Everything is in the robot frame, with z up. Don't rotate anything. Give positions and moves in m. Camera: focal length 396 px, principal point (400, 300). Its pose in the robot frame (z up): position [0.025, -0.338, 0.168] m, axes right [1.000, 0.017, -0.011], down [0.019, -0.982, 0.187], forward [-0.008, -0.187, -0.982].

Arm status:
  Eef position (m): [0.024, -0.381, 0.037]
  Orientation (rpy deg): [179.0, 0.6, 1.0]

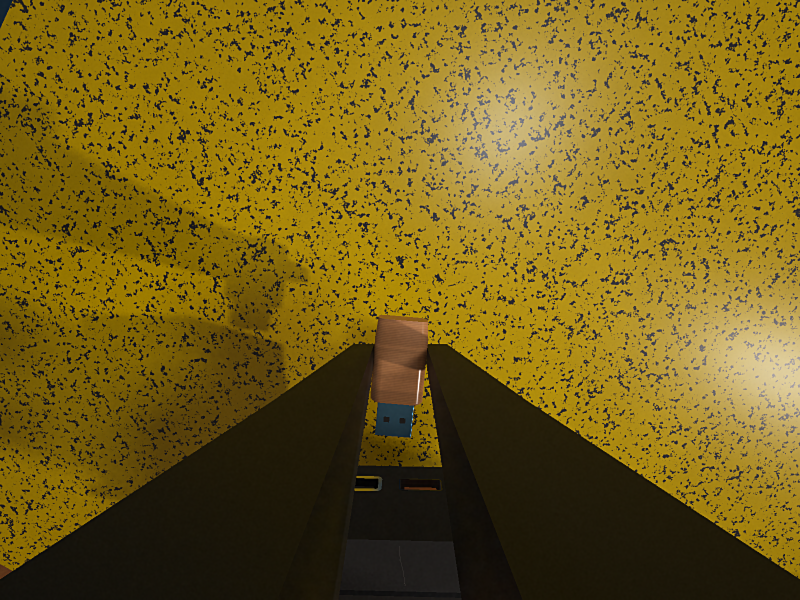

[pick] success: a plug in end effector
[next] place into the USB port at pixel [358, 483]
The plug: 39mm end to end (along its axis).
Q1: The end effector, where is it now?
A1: [0.024, -0.381, 0.037]
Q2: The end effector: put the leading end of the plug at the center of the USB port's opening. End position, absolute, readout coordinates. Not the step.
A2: [0.014, -0.390, 0.051]
